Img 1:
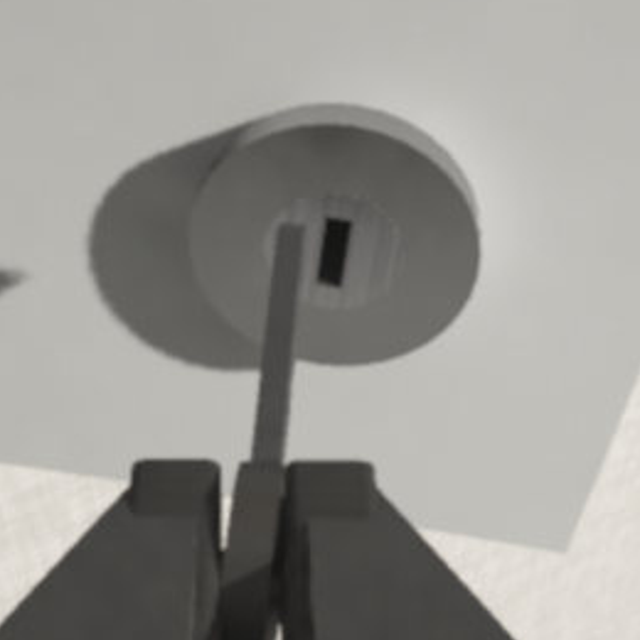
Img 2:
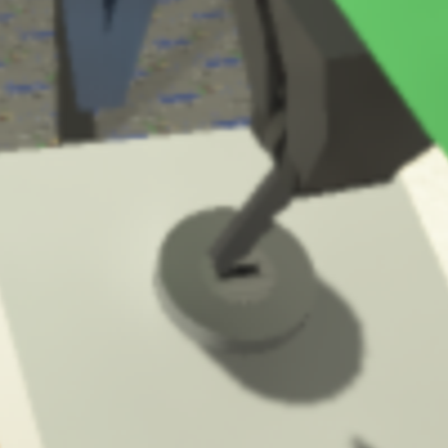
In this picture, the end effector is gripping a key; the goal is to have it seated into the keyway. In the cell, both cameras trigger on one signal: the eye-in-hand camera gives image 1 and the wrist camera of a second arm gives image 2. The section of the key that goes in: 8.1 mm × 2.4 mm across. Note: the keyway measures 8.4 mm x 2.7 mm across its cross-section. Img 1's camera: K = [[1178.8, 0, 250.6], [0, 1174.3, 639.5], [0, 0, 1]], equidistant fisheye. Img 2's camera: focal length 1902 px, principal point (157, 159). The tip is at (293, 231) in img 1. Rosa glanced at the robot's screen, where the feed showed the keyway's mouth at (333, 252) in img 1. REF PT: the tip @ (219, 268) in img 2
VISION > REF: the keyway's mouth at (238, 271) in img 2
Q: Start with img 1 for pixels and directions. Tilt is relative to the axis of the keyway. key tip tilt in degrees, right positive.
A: -4
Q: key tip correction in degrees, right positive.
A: 4
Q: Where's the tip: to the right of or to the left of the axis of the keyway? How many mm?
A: 4 mm left
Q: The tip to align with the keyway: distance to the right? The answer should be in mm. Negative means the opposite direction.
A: +4
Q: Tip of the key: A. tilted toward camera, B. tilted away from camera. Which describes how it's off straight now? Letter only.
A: A
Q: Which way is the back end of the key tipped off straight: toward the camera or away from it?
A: The back end is tipped away from the camera.
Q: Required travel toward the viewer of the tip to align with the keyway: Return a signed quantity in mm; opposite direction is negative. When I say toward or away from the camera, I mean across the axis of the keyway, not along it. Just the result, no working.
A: -7
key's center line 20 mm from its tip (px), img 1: (273, 414)
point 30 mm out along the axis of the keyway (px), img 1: (303, 447)
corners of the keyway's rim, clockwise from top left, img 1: (325, 216), (352, 220), (341, 288), (315, 284)
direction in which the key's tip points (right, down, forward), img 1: [0.10, -0.94, 0.33]
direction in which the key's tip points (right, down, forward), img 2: [-0.47, 0.67, 0.58]
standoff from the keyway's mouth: 8 mm
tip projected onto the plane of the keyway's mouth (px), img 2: (209, 294)
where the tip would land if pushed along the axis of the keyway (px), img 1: (302, 190)
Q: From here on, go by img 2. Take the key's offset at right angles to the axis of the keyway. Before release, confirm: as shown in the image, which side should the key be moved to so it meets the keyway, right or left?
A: Right
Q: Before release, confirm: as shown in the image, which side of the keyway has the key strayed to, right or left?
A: Left
